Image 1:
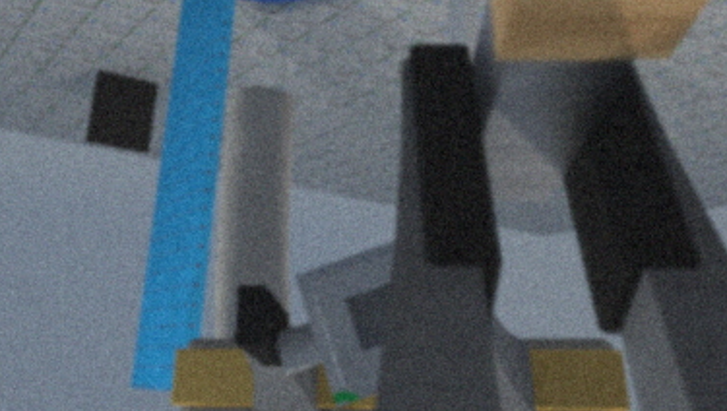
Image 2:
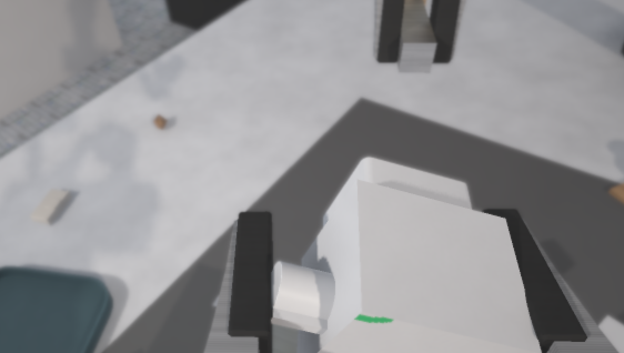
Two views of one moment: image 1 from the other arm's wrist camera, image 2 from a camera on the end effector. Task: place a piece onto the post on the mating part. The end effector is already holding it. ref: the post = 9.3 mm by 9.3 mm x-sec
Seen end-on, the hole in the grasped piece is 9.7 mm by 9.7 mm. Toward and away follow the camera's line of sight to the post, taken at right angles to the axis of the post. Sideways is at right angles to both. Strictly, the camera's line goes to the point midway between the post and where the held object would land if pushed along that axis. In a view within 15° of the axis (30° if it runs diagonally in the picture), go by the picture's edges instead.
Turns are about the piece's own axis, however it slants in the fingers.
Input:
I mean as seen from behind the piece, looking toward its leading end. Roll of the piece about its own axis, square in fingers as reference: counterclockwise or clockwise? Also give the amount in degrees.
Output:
Clockwise, 18.3 degrees
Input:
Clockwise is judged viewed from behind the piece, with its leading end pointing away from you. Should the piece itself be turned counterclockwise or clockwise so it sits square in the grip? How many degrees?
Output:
Counterclockwise, 18.3 degrees
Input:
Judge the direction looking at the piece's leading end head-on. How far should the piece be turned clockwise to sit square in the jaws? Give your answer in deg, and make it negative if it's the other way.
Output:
18.3
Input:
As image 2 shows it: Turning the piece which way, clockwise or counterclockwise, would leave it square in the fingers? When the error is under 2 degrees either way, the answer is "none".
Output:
Counterclockwise
